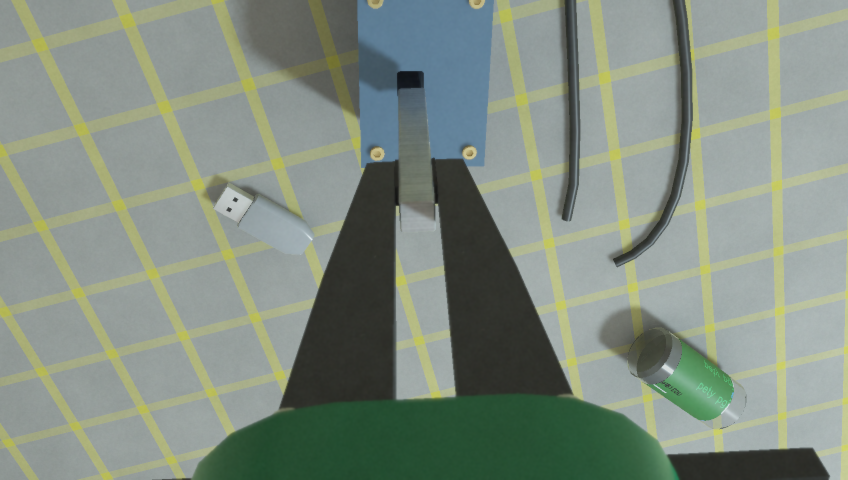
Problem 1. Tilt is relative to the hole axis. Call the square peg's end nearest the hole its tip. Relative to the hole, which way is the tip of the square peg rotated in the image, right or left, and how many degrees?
Right, 3.4 degrees
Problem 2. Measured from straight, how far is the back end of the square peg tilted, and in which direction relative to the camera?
3.7°, away from the camera
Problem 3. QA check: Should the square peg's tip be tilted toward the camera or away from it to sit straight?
The tip should be tilted 3.7° away from the camera.
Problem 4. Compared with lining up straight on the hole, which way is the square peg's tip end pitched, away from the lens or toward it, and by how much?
Toward the lens, 3.7°
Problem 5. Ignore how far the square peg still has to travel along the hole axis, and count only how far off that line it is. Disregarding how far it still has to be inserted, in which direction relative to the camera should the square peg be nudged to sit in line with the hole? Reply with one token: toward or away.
toward
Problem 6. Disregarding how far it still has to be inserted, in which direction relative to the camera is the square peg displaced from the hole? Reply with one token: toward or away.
away
